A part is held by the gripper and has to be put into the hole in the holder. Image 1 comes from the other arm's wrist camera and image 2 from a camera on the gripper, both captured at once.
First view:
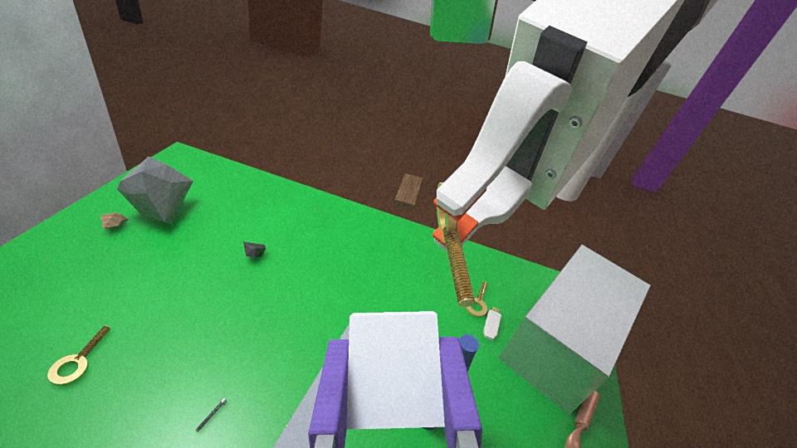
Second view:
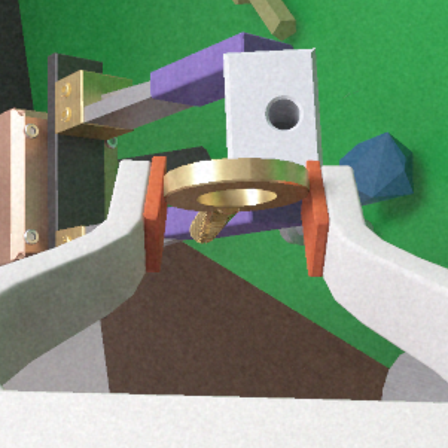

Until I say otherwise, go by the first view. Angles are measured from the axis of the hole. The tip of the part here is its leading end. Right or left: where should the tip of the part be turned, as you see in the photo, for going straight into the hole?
left
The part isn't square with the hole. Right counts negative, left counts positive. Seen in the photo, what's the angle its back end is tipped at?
5°
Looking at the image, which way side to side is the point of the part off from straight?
Right
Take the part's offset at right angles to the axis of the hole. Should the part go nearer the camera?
No
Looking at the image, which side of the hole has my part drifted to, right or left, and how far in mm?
Right, 26.5 mm
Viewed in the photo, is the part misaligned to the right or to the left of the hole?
Right
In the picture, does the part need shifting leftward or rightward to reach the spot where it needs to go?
It needs shifting leftward.
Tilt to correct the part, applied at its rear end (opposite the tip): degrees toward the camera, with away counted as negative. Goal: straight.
11°
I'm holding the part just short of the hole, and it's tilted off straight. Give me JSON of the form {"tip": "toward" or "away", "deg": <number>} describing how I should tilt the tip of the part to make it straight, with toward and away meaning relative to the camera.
{"tip": "away", "deg": 11}
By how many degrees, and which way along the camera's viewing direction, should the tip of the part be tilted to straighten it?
11° away from the camera
